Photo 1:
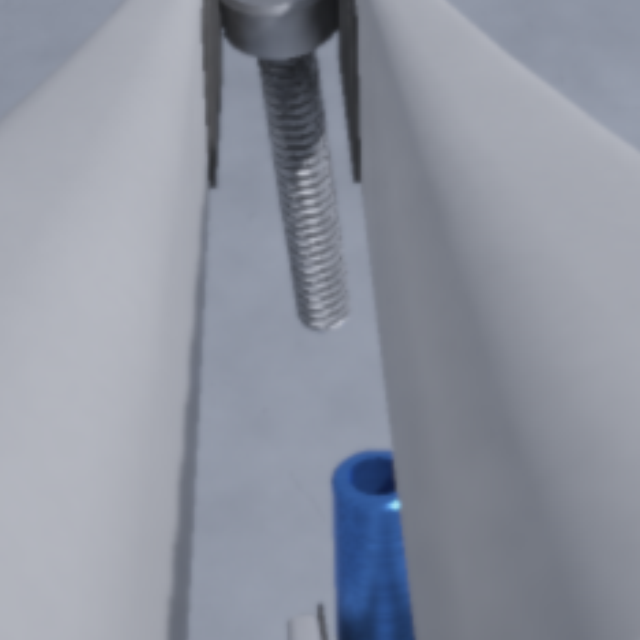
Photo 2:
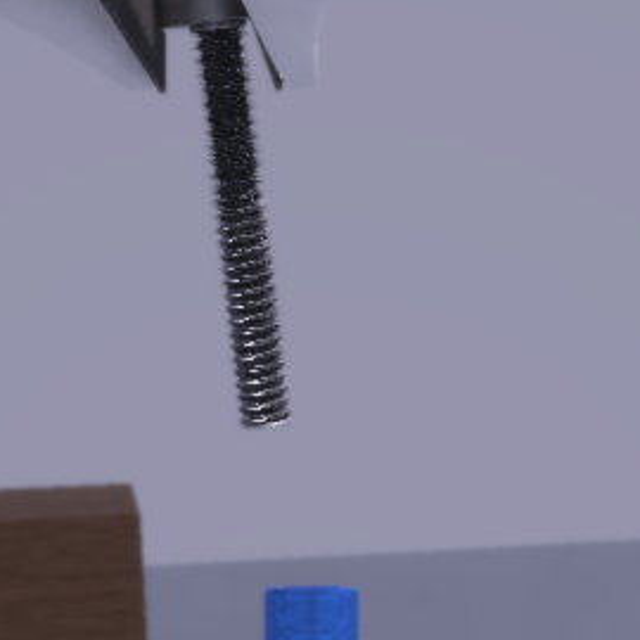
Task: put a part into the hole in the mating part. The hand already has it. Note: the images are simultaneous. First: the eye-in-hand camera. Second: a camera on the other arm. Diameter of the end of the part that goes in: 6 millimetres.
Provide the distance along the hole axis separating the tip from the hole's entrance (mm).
17.6 mm

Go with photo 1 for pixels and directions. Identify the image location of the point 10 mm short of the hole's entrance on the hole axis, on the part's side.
(377, 395)

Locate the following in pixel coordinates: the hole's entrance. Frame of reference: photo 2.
(311, 587)

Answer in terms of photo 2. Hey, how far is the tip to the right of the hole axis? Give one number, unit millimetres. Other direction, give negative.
-4.8

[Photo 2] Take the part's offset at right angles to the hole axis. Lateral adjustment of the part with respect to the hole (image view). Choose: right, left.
Right

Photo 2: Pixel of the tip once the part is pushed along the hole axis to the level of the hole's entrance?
(267, 585)

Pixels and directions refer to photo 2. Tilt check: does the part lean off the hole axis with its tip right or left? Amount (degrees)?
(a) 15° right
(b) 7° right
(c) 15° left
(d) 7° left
b

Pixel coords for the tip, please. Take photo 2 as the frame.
(267, 424)

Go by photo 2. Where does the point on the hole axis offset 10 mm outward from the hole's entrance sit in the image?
(311, 493)

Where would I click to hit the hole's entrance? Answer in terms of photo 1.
(378, 476)

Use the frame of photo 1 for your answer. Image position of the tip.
(324, 312)

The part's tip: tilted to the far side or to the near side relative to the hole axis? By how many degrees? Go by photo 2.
Far side, 16°

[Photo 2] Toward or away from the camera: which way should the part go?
Toward the camera

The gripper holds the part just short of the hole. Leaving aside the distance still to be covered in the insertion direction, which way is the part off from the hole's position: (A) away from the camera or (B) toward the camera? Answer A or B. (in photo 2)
A

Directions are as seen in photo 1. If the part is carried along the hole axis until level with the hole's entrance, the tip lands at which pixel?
(328, 453)

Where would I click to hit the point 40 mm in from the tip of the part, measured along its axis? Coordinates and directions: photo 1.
(281, 18)

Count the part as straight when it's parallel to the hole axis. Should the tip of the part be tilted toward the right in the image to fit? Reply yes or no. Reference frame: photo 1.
no
